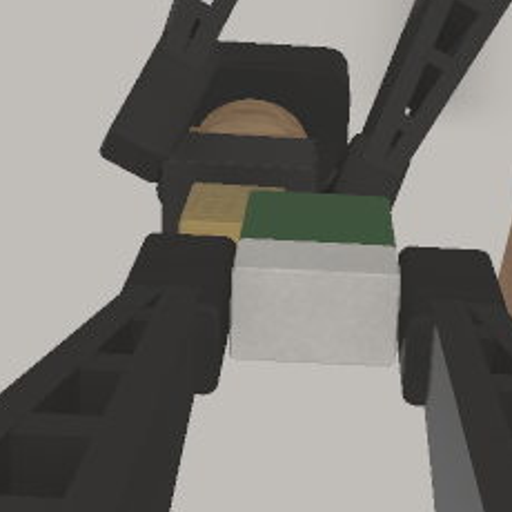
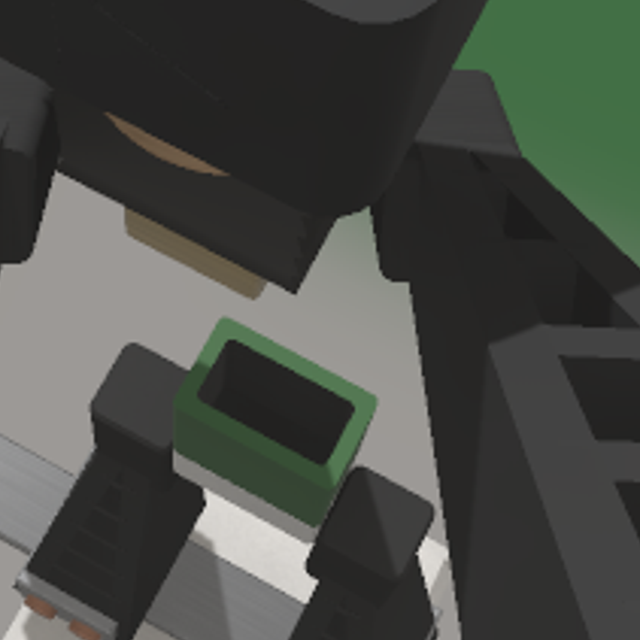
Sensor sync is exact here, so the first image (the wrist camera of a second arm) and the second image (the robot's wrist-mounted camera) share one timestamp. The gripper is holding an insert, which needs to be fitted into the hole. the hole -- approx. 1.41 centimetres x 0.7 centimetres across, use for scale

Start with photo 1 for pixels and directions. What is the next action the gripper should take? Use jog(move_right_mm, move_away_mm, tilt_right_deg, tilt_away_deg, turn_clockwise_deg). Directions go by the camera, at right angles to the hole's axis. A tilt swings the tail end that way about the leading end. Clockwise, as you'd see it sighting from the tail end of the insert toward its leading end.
jog(11.0, -7.7, 0, 0, 0)
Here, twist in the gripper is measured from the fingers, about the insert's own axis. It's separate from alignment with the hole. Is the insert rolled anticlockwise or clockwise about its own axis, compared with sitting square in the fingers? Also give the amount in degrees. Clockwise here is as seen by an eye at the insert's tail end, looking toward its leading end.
25.8° clockwise
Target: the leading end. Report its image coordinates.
(229, 244)
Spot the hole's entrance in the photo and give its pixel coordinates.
(317, 233)
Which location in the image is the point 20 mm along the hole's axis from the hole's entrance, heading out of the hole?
(318, 189)
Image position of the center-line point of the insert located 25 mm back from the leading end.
(241, 194)
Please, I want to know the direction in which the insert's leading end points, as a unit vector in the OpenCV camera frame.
[0.00, 0.30, -0.96]
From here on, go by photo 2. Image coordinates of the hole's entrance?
(276, 401)
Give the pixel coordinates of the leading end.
(206, 239)
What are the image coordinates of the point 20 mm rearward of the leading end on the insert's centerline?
(210, 159)
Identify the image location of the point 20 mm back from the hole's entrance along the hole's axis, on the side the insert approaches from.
(287, 343)
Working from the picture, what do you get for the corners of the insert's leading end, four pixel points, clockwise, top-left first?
(160, 178), (285, 243), (253, 301), (127, 235)
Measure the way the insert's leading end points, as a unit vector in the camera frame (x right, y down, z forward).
[-0.06, 0.42, 0.91]
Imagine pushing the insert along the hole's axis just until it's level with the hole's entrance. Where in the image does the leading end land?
(204, 286)
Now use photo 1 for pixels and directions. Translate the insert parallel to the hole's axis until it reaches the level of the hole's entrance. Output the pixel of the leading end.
(221, 279)
